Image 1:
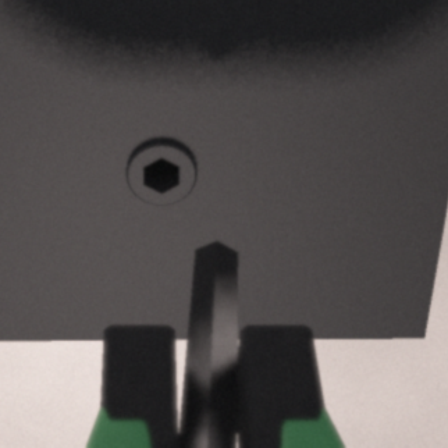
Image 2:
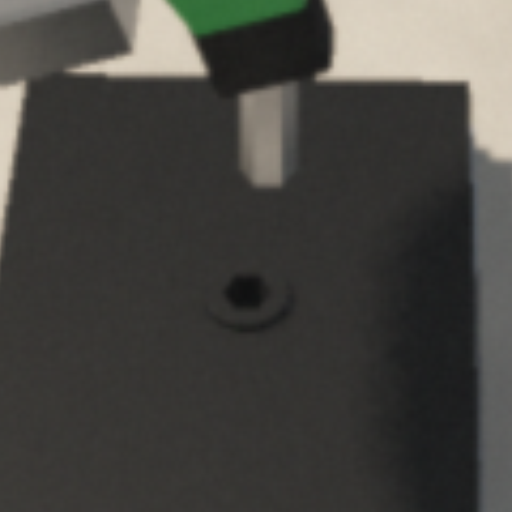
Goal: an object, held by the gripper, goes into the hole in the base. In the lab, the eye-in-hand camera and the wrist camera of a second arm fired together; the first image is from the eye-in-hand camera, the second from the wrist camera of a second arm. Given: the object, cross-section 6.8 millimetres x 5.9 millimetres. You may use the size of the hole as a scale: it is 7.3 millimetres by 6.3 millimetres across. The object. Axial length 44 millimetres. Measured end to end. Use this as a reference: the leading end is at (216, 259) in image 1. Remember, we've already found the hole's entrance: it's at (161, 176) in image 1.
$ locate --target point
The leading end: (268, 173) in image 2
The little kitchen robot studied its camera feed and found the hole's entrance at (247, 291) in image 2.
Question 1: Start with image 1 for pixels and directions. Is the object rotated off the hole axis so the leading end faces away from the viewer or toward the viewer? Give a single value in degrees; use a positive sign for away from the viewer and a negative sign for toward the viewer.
0
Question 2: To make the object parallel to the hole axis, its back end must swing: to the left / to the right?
Right
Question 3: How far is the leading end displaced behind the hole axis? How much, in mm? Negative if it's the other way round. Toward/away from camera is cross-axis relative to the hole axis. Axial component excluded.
-3
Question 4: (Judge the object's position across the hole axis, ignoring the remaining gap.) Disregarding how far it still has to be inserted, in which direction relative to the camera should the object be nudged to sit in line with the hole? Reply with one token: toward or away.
away
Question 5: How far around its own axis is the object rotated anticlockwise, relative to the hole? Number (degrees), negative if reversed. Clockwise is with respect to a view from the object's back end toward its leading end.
0
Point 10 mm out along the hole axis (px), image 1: (162, 206)
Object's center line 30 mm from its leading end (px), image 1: (208, 426)
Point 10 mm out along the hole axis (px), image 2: (246, 241)
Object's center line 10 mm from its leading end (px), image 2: (268, 103)
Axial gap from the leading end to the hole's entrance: 29 mm
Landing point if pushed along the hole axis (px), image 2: (267, 330)
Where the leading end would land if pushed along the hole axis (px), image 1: (203, 159)
